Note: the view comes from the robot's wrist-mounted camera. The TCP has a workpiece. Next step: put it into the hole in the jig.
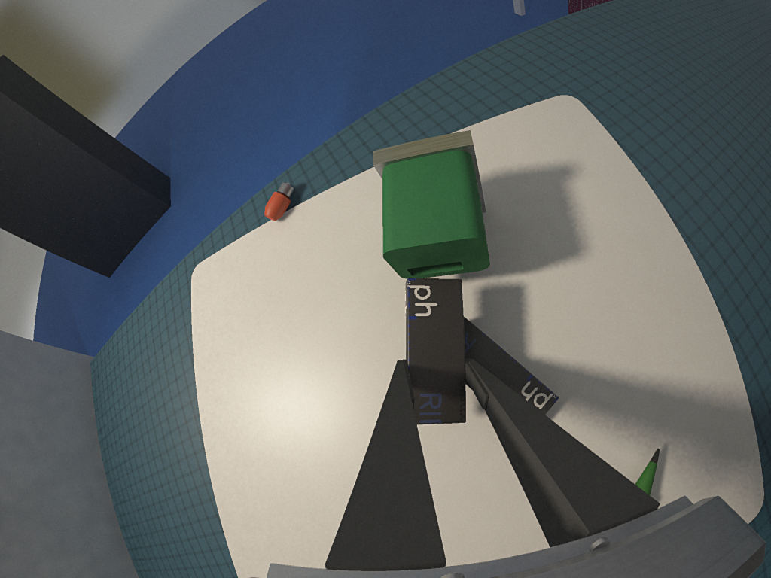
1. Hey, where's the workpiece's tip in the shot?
[433, 281]
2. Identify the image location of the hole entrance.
[435, 269]
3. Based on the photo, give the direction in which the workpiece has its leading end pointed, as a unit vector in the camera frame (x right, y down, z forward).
[0.01, -0.96, 0.28]
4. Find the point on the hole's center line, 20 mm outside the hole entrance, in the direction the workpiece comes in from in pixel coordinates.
[437, 302]
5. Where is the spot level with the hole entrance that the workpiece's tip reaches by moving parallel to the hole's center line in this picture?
[432, 268]
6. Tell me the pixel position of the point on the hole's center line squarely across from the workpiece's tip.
[436, 281]
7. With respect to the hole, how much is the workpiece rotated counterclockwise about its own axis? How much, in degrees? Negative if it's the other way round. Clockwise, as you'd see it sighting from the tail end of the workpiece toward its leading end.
-21.5
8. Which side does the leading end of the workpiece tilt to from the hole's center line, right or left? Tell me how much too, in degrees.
Right, 1.2°
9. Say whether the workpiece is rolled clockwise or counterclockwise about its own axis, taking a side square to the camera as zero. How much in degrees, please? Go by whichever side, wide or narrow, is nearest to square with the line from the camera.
Clockwise, 10.0°
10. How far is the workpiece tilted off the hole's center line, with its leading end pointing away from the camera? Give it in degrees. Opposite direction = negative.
-2.8
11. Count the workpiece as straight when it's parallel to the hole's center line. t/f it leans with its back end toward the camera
false
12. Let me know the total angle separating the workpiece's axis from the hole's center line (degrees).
3.0°
